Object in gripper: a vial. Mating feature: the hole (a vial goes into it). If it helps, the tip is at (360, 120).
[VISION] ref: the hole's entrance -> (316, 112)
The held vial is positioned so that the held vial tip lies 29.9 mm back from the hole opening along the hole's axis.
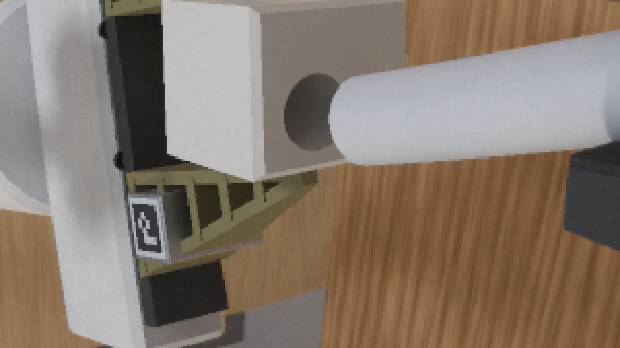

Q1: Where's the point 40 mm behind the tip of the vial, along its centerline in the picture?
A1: (550, 97)

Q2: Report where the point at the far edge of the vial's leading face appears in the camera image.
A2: (390, 126)

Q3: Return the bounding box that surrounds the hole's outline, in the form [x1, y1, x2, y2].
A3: [284, 73, 346, 151]

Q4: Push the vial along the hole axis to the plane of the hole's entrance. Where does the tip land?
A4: (255, 100)

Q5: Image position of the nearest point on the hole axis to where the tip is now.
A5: (422, 132)

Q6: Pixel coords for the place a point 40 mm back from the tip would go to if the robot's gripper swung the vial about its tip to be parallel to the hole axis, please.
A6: (553, 154)

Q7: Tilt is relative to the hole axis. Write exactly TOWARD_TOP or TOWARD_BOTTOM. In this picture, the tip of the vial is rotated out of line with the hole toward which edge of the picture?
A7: TOWARD_BOTTOM

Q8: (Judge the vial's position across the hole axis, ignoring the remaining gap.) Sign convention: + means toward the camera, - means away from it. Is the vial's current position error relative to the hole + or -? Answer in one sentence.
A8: The error is +.

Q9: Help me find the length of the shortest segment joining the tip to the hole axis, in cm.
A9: 1.52 cm
